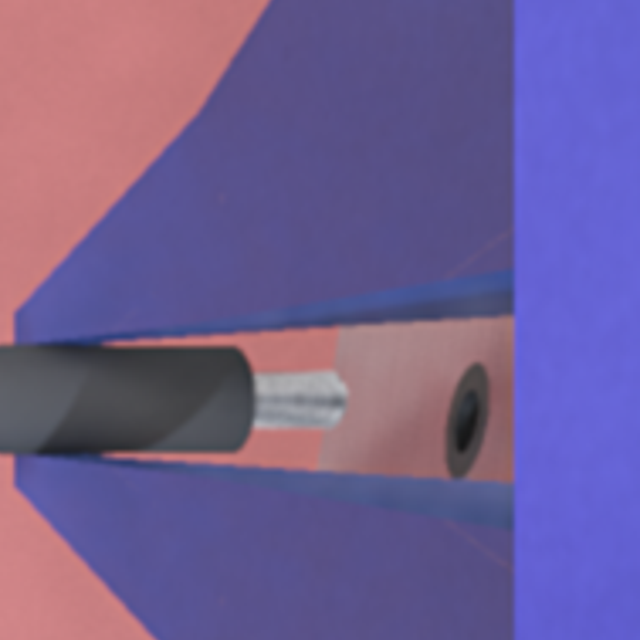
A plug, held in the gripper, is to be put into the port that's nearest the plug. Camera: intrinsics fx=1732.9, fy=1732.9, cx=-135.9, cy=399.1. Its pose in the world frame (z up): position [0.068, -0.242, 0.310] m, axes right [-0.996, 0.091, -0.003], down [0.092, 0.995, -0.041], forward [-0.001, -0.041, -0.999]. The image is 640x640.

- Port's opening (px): (466, 421)
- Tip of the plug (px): (337, 399)
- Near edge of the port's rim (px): (477, 423)
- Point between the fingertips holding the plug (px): (34, 399)
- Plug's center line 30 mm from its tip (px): (41, 399)
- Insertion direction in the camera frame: [0.99, 0.17, -0.01]
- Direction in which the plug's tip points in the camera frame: [0.97, 0.00, 0.24]
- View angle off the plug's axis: 61°
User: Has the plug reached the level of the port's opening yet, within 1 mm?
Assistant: No
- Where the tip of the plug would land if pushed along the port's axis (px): (436, 416)
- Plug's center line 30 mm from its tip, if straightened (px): (29, 347)
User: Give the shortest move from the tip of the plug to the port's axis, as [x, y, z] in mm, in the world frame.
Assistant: [0.2, 0.7, 8.9]
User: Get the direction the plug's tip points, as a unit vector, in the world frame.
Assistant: [-0.97, 0.08, -0.24]
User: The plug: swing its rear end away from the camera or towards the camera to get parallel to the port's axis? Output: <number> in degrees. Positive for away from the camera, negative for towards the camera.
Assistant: 15
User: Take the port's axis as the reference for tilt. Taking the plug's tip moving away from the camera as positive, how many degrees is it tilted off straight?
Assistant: 15°
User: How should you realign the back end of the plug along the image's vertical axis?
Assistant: Tilt it up
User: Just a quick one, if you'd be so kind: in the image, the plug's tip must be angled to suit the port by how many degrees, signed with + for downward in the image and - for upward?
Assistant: +9°
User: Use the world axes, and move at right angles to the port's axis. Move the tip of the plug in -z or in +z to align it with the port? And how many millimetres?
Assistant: +z, 8.9 mm
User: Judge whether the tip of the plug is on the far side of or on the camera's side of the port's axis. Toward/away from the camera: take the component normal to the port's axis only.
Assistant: Far side
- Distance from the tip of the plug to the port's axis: 8.9 mm
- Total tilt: 17°
